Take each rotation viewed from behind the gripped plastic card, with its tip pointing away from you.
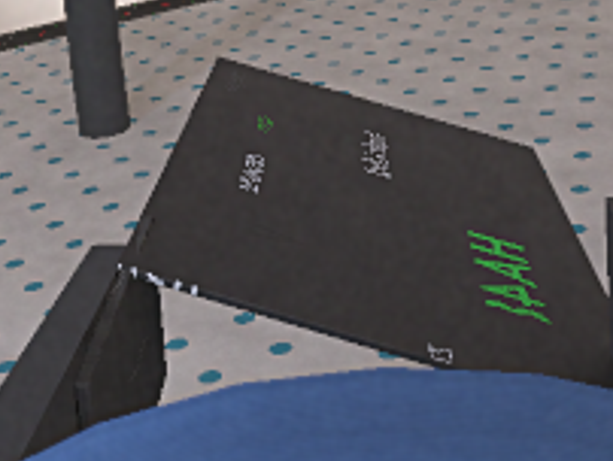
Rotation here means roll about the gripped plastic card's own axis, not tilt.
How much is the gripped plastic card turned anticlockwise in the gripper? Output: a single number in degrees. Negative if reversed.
-19
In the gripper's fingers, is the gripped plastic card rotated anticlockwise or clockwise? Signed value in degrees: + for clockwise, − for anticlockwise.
19
